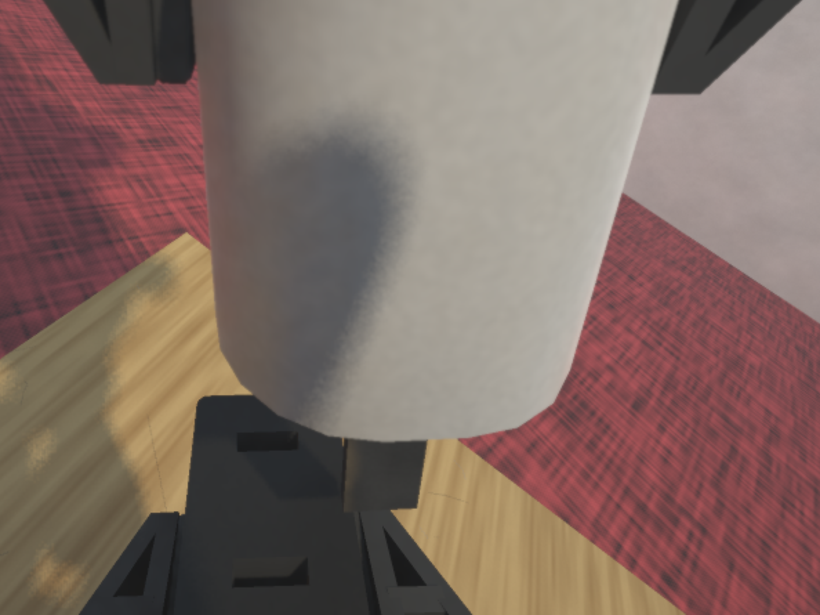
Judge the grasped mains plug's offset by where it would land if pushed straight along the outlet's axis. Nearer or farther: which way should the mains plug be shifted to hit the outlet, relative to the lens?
Nearer
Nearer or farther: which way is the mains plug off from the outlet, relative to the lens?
Farther
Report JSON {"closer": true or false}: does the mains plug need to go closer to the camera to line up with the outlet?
{"closer": true}
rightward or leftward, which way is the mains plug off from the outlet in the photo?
rightward
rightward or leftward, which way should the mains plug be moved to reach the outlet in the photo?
leftward
